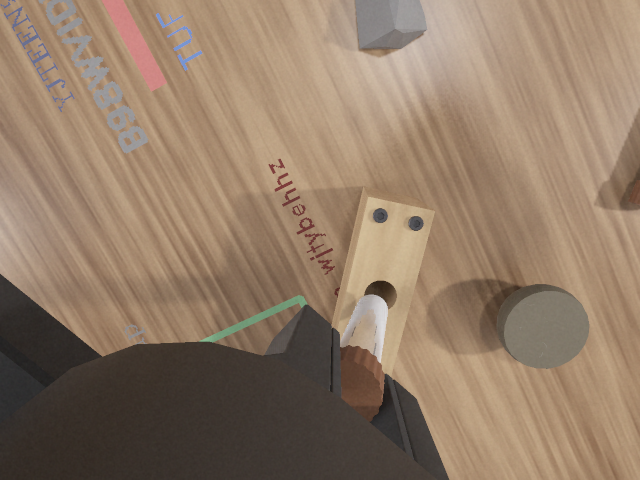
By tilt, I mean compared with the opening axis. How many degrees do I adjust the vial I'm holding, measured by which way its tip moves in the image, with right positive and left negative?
-6°

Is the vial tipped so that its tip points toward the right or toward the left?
Its tip points toward the right.

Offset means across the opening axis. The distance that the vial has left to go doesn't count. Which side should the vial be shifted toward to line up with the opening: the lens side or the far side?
the lens side

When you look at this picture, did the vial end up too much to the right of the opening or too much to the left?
left

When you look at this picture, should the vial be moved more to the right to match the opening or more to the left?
right

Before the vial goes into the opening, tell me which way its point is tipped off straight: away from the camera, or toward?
Away

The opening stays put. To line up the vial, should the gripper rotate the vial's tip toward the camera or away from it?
Rotate the tip 8° toward the camera.
